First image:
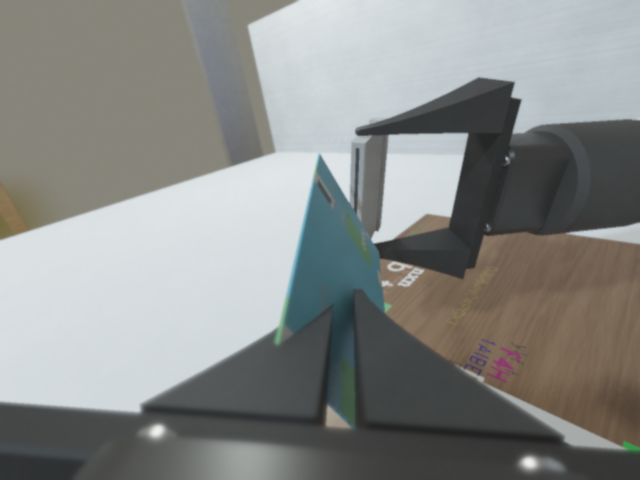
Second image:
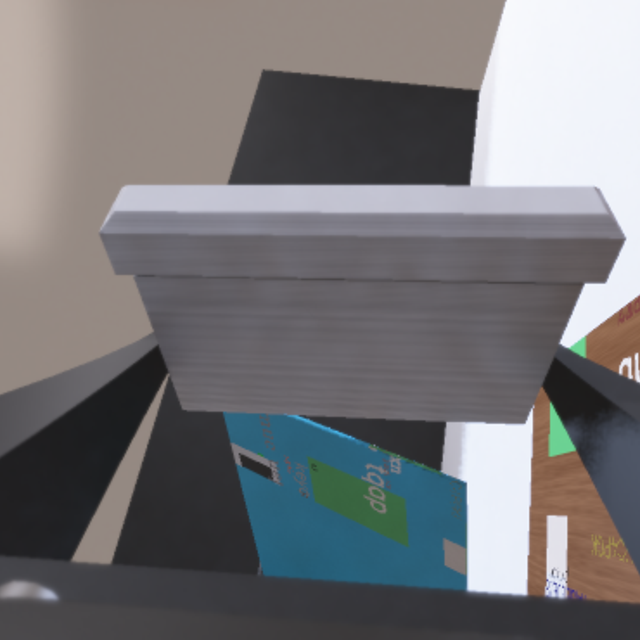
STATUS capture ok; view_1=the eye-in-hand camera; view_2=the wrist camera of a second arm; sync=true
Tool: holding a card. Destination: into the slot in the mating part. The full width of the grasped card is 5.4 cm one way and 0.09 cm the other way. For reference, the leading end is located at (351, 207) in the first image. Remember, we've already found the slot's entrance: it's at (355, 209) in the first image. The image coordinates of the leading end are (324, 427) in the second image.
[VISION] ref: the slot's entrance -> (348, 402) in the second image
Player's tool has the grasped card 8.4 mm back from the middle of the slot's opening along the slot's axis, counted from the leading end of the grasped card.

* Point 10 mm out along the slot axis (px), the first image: (349, 218)
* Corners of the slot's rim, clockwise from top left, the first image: (355, 149), (359, 149), (355, 258), (352, 257)
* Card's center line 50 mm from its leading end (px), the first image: (350, 295)
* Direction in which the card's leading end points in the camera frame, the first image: [0.08, -0.60, 0.80]
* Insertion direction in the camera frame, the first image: [0.36, -0.49, 0.79]
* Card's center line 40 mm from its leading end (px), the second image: (344, 563)
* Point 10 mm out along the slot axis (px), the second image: (348, 430)
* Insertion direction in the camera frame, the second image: [-0.06, -0.75, -0.66]
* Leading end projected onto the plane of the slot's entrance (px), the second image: (323, 403)
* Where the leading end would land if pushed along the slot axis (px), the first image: (356, 199)

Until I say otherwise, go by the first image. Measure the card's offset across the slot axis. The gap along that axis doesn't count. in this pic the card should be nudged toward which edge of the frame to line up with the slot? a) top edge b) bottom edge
b

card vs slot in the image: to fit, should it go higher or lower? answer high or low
low

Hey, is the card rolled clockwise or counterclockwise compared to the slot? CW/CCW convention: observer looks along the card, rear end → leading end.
Counterclockwise

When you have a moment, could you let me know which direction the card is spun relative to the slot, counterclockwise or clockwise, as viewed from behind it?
Counterclockwise

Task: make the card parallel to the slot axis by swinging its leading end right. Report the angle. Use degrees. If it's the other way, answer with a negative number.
16

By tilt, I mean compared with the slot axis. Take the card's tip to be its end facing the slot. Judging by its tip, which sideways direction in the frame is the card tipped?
Left

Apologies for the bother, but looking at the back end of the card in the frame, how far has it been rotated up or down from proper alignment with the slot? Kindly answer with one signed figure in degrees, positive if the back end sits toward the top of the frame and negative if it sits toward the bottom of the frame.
-5°

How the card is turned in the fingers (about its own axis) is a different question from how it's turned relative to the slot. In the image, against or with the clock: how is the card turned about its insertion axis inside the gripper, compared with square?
against the clock

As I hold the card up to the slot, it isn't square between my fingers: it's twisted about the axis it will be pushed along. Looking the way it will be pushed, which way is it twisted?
Counterclockwise
